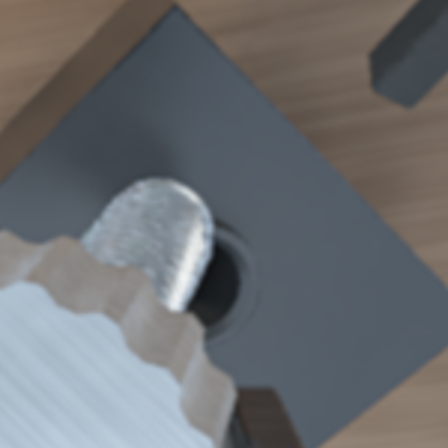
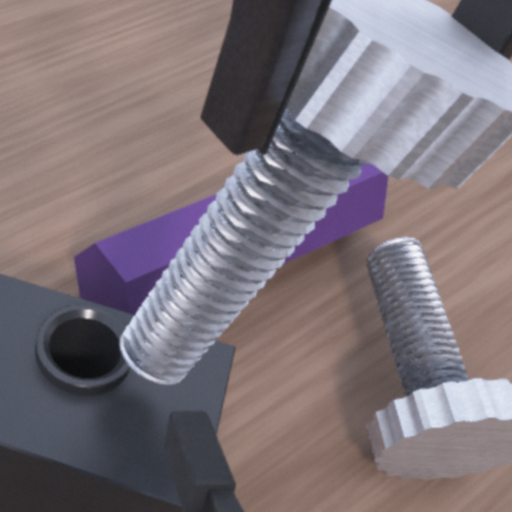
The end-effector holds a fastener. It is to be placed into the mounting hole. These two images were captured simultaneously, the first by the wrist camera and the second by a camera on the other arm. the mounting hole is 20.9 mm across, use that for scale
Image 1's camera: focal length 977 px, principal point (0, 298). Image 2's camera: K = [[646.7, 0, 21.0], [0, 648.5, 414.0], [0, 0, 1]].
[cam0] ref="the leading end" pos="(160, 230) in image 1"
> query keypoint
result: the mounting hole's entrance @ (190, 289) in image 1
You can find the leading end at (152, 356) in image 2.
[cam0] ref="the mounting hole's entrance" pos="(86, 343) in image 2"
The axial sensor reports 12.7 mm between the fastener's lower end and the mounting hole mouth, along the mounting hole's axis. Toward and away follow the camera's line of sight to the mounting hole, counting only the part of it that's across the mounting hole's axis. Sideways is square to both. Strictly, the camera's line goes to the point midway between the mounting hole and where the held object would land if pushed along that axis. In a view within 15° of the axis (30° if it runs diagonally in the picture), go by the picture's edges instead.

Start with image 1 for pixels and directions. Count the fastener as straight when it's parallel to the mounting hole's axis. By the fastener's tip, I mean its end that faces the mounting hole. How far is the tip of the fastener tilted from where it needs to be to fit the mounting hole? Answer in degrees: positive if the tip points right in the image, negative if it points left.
+17°
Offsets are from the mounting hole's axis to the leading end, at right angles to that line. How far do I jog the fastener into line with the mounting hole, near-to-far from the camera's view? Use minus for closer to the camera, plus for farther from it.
+18.9 mm
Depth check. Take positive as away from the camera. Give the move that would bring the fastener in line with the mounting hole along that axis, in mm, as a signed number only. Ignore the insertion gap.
+18.9
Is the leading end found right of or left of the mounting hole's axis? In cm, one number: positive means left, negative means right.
0.16
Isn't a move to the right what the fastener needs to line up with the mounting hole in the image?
Yes
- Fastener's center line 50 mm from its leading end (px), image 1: (86, 346)
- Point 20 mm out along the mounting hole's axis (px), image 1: (206, 331)
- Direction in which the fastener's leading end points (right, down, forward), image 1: [0.35, -0.38, 0.86]
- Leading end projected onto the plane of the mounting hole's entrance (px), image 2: (141, 381)
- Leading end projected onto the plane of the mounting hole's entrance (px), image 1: (152, 208)
